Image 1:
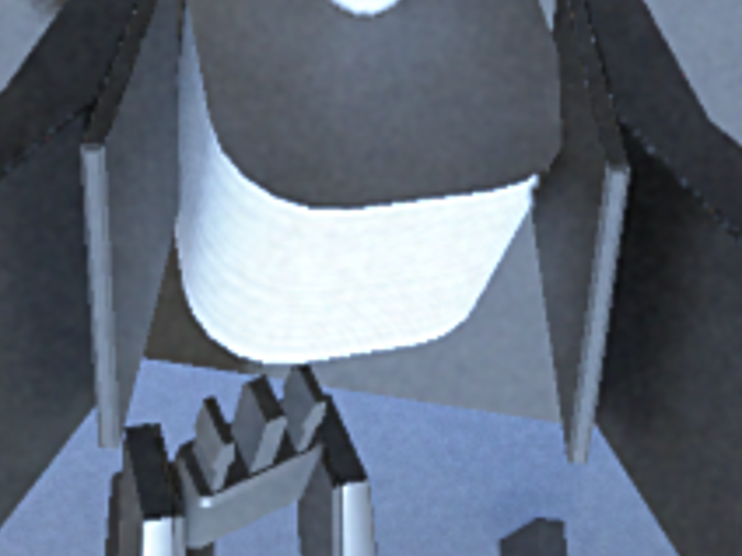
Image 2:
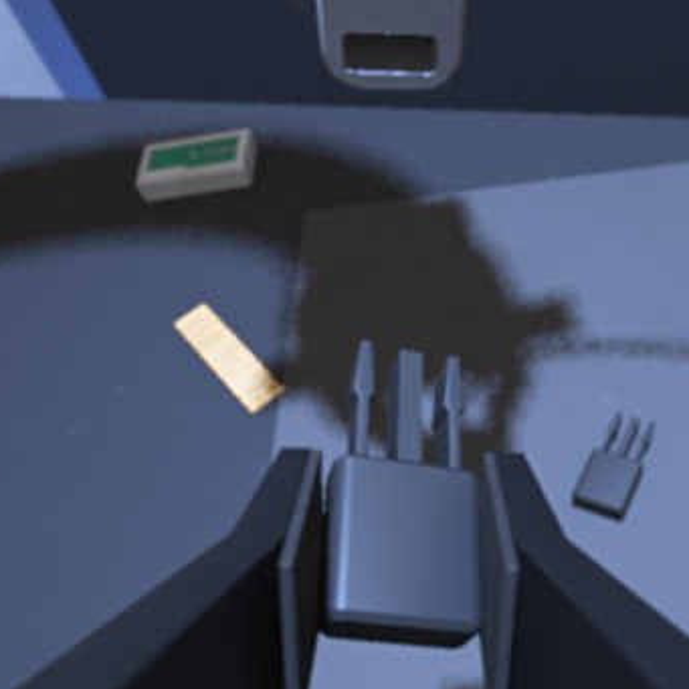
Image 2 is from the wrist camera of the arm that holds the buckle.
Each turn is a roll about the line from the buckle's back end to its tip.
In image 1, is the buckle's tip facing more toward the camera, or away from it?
Toward
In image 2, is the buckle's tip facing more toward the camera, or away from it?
Away
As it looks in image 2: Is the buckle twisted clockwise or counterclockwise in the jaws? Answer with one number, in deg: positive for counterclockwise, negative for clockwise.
-14.7
